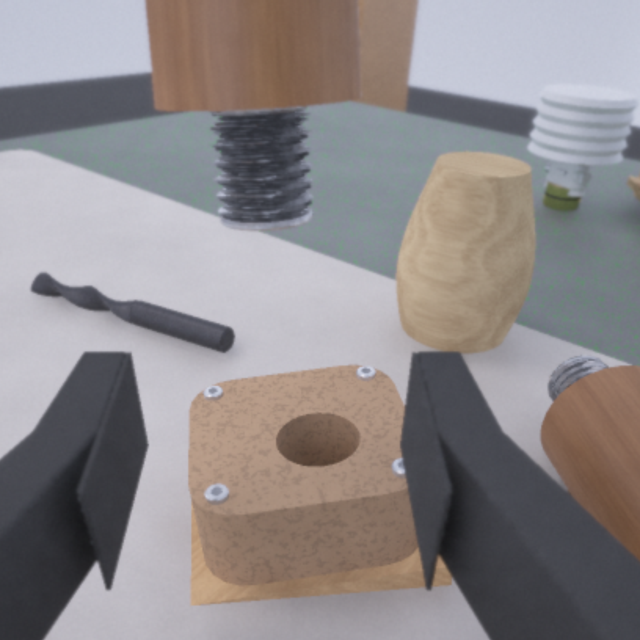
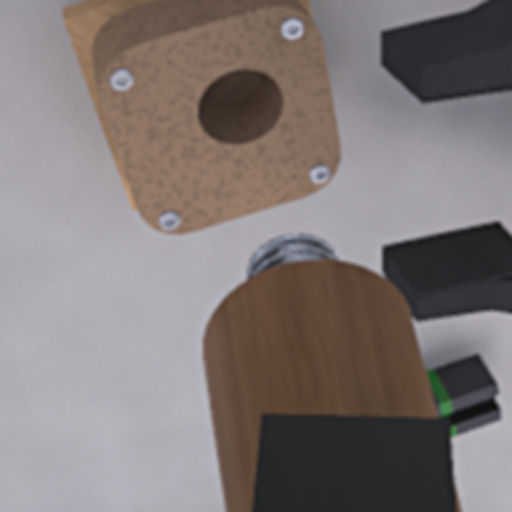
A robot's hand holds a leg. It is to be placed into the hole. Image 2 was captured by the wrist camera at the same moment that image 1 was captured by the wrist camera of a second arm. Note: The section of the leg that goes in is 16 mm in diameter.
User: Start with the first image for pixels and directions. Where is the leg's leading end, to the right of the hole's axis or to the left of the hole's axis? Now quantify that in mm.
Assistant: 6.0 mm left
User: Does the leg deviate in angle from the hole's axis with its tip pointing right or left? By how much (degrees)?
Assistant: 2 degrees left
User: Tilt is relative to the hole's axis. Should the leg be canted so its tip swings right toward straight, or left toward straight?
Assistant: Right
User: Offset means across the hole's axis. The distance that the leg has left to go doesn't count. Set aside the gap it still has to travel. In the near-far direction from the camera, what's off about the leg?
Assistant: It's too far from the camera.
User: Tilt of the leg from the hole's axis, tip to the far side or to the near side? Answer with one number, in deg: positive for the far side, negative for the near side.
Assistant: -7
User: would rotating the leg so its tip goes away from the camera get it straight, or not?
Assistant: yes
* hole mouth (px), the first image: [317, 438]
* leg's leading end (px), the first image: [266, 220]
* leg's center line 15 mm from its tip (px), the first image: [260, 124]
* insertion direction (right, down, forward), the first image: [0.07, 0.83, 0.55]
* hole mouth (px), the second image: [240, 107]
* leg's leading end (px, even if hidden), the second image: [293, 270]
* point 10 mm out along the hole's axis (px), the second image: [251, 131]
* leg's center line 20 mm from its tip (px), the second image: [310, 352]
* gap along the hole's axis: 45.9 mm
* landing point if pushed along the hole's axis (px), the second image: [236, 134]
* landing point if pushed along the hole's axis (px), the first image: [288, 435]
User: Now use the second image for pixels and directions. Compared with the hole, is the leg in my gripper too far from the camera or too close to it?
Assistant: It's too far from the camera.
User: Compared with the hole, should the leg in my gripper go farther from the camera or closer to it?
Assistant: It should go closer to the camera.
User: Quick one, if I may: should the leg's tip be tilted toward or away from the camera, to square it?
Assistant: Toward
